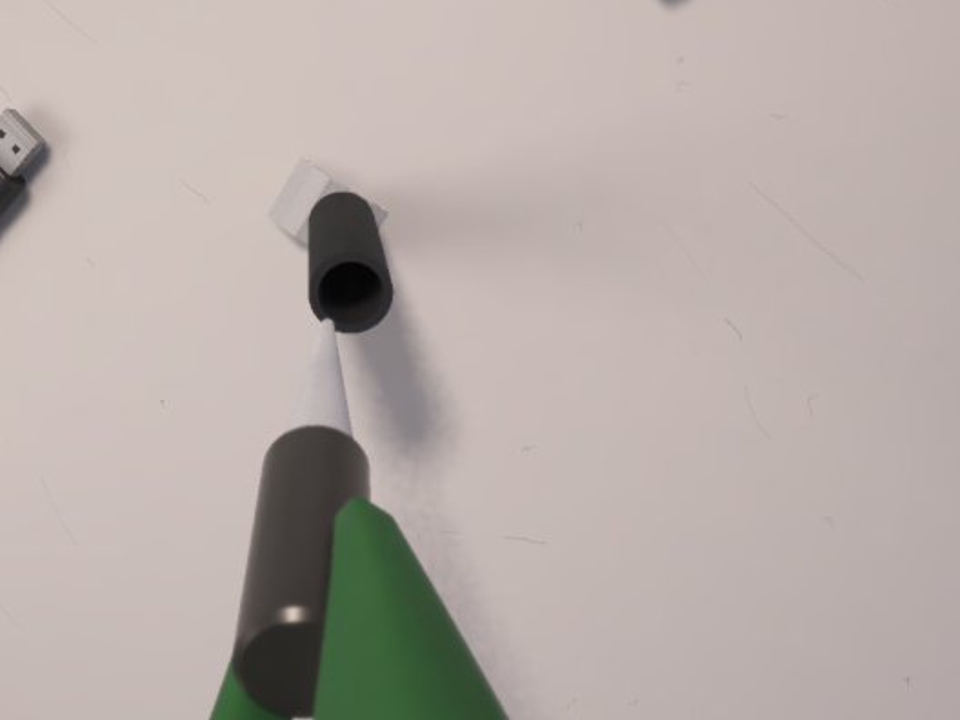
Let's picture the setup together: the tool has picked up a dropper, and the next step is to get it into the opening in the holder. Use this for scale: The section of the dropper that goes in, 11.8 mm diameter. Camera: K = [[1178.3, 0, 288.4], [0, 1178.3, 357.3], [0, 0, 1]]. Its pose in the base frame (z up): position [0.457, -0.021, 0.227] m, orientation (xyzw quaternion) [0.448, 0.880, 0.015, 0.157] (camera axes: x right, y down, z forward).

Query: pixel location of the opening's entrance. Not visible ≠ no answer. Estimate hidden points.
(350, 293)
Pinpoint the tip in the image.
(327, 325)
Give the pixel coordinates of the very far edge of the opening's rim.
(353, 324)
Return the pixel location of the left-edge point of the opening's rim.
(318, 296)
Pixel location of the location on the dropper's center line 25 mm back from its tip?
(322, 385)
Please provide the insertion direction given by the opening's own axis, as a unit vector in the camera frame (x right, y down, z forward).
[0.01, -0.32, 0.95]
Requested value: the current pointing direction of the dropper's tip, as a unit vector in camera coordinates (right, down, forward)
[0.06, -0.42, 0.91]
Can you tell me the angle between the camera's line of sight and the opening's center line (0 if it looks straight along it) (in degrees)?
16
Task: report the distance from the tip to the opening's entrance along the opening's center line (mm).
9
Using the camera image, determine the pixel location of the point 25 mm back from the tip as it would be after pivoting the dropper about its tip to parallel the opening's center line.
(329, 370)
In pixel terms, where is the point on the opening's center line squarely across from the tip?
(352, 306)
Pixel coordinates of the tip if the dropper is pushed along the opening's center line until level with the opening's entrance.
(326, 311)
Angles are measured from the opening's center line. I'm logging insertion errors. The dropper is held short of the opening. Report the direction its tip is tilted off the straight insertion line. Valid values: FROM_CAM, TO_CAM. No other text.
TO_CAM
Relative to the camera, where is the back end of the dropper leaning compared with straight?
Away from the camera
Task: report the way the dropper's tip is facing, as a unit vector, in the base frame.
[-0.10, -0.31, -0.95]
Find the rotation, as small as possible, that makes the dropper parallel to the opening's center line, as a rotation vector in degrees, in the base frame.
[1, -6, 2]
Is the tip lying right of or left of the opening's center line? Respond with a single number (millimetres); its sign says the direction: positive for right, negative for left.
-5
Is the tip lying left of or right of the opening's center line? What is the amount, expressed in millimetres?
5 mm left
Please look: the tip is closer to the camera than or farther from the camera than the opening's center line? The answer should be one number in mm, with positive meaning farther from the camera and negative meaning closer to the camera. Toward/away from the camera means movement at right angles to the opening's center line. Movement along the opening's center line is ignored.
3
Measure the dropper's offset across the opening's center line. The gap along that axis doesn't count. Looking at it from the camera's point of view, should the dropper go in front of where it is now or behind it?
front
